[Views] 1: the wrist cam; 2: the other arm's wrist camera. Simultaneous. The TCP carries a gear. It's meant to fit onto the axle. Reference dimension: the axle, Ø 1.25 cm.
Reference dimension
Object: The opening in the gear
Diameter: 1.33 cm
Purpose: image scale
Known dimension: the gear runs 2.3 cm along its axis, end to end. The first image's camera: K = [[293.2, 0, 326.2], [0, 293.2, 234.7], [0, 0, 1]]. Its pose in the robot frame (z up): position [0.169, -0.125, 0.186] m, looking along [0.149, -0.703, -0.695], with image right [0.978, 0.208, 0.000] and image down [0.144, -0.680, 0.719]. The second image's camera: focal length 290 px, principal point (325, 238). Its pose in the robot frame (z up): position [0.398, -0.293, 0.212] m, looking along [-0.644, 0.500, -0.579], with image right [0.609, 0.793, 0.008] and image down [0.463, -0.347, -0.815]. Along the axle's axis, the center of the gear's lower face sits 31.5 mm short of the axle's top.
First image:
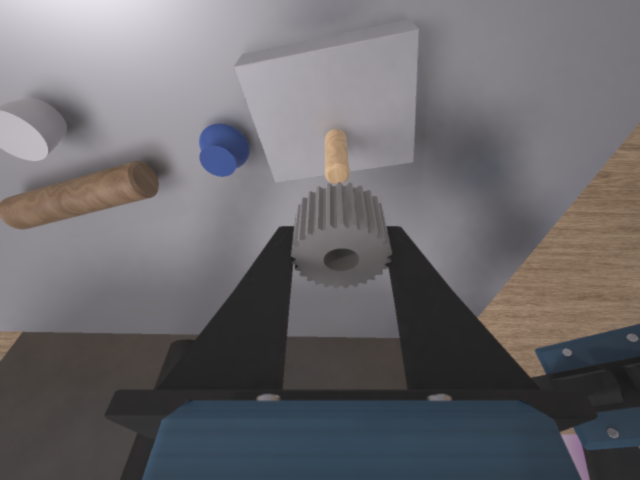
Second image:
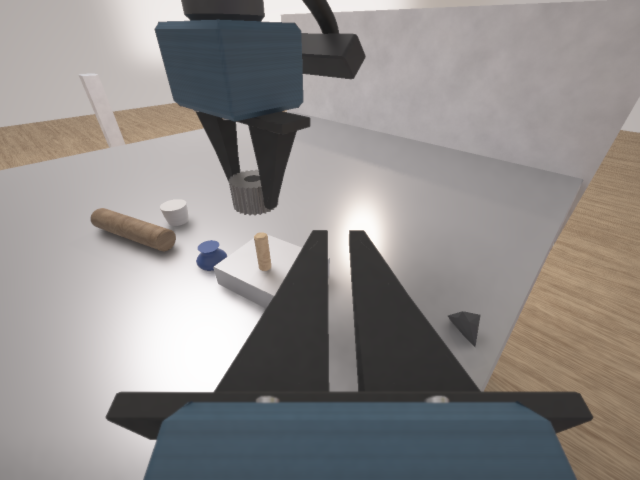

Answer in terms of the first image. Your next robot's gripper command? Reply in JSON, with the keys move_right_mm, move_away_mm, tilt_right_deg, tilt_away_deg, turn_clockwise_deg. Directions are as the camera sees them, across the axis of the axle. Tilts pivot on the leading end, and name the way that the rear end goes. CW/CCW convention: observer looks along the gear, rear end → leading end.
{"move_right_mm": -0.1, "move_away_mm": 0.4, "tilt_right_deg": 0, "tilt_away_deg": 0, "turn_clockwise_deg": 0}
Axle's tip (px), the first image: (337, 175)
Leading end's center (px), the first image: (339, 217)
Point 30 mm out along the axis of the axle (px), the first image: (339, 216)
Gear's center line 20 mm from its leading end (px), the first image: (341, 253)
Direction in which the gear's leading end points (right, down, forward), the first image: [0.00, -0.72, 0.70]
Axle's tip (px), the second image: (260, 235)
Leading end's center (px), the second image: (256, 204)
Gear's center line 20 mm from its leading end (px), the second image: (253, 182)
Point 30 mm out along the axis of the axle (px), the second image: (256, 205)
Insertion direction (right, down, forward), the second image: [-0.01, 0.82, 0.58]
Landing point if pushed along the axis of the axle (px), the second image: (260, 235)
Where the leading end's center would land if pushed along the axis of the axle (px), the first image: (337, 175)

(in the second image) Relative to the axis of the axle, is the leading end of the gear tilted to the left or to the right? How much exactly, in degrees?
0.0 deg
